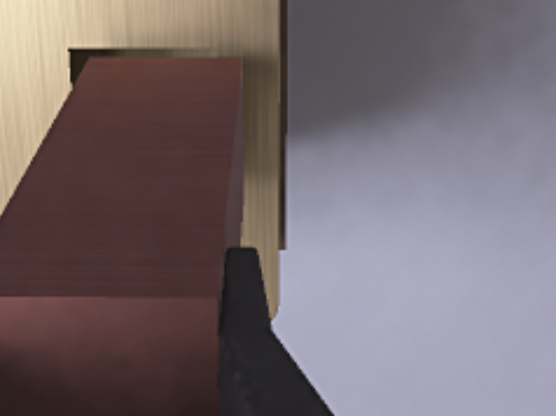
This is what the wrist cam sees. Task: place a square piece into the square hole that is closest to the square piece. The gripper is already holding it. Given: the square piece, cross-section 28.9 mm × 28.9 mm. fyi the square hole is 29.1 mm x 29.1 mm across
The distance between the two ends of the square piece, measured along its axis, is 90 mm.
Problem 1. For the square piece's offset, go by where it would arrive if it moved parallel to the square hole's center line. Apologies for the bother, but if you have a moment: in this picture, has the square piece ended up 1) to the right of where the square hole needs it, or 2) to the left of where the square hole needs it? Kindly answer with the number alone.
1

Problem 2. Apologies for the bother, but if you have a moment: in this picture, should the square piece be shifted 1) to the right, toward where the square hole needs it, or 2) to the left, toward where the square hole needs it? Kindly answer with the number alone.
2

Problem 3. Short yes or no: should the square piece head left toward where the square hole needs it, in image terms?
Yes

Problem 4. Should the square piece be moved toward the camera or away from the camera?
away from the camera

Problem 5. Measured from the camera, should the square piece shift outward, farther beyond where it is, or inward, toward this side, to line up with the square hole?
Outward
